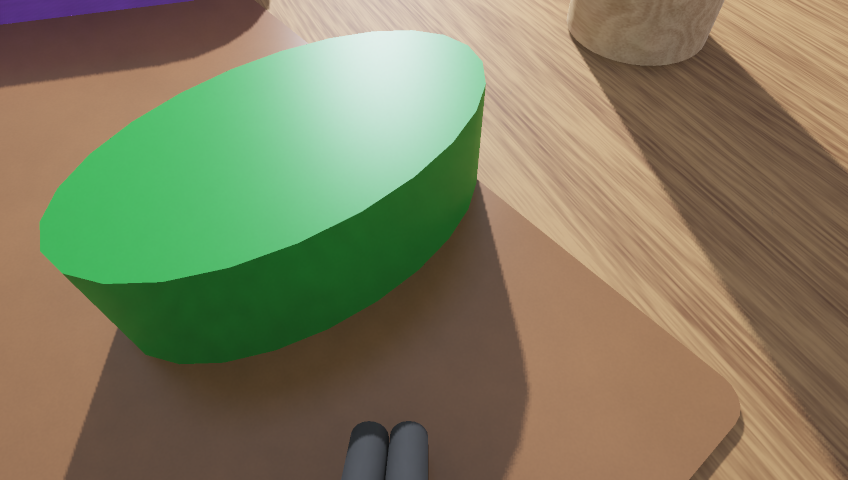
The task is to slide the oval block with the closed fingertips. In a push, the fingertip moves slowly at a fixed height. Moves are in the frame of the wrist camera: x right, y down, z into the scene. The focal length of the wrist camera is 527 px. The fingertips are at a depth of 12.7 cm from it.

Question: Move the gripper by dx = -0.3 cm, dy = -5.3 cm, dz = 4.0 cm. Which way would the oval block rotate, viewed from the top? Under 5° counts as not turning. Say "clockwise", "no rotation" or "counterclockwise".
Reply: counterclockwise
